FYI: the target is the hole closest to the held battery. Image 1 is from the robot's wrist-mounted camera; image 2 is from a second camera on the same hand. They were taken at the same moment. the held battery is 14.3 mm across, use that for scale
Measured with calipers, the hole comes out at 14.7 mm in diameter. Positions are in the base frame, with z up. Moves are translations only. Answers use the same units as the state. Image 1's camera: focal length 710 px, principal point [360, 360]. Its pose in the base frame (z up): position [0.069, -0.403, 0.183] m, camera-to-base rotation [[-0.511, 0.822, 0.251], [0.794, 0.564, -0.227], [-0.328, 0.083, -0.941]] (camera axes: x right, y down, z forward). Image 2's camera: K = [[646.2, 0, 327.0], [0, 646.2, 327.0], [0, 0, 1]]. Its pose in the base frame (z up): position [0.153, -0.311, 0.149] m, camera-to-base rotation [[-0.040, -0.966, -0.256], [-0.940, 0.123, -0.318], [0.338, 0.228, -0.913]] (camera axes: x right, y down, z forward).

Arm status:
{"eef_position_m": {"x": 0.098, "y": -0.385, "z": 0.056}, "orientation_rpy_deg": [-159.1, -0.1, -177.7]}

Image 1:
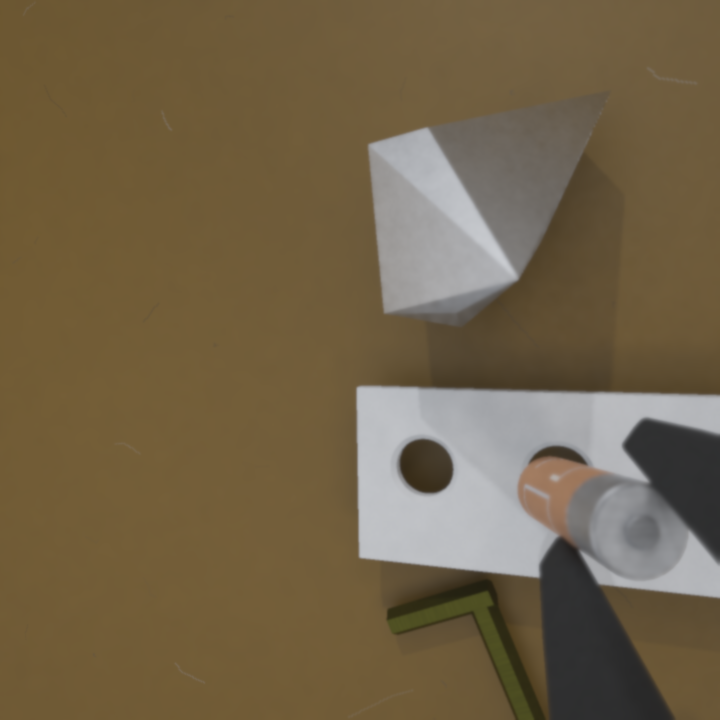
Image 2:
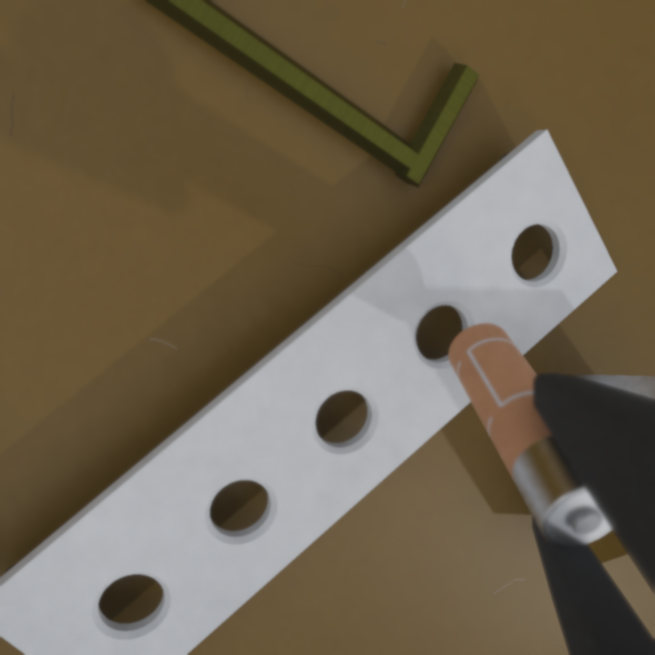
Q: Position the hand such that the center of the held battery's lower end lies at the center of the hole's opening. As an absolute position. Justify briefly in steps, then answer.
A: Now at {"x": 0.098, "y": -0.385, "z": 0.056}
Move by {"x": 0.000, "y": 0.001, "z": -0.013}
x: 0.098 + 0.000 = 0.098
y: -0.385 + 0.001 = -0.384
z: 0.056 - 0.013 = 0.043
Answer: {"x": 0.098, "y": -0.384, "z": 0.043}
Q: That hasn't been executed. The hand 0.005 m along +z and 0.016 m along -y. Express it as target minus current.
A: {"x": 0.000, "y": -0.016, "z": 0.005}
